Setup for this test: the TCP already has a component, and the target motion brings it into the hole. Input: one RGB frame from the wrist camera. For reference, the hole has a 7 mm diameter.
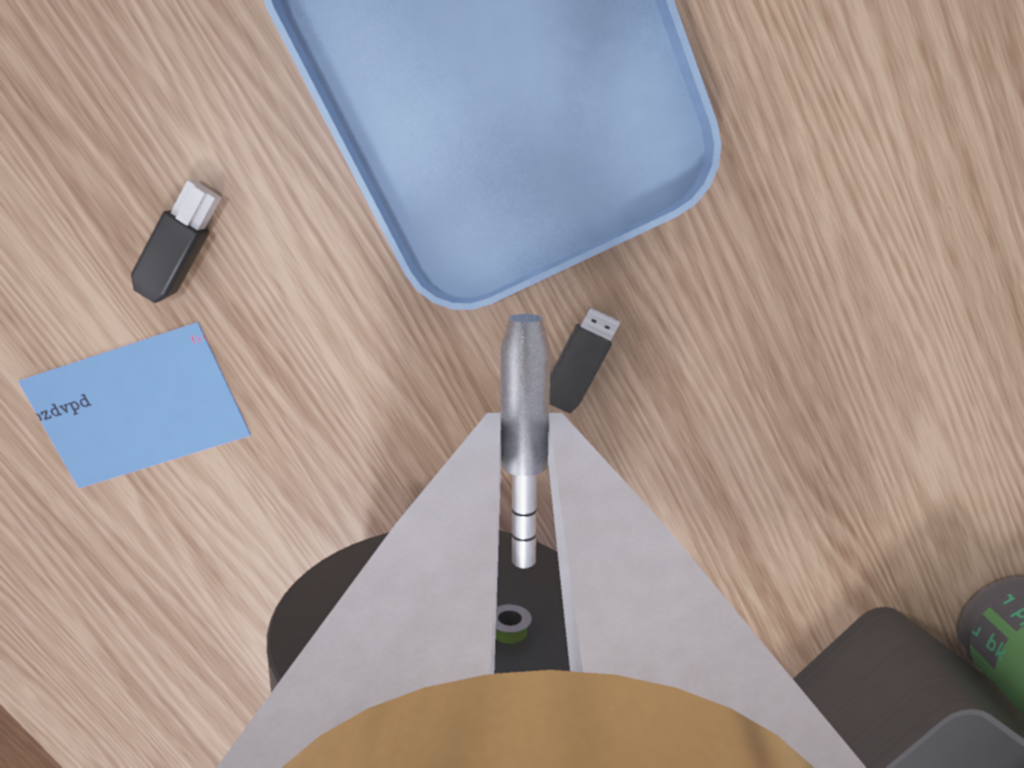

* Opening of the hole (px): (509, 618)
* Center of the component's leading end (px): (523, 563)
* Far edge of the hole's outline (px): (510, 610)
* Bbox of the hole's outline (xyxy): [497, 610, 521, 625]
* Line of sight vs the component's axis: 54°
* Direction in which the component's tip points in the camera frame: [0.00, 0.94, 0.35]
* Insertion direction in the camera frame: [-0.02, 0.95, 0.30]
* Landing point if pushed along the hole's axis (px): (521, 627)
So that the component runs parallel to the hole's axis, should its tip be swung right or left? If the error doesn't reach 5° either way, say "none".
none
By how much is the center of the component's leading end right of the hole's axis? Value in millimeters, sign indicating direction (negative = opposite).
+3.4
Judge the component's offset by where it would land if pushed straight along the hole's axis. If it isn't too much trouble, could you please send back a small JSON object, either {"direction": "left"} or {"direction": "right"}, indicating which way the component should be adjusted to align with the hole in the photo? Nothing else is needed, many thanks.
{"direction": "left"}
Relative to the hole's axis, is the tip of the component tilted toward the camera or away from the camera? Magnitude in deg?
Away, 3°
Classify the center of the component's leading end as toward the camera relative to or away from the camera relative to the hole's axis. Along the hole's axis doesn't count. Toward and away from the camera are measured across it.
Toward
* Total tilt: 3°
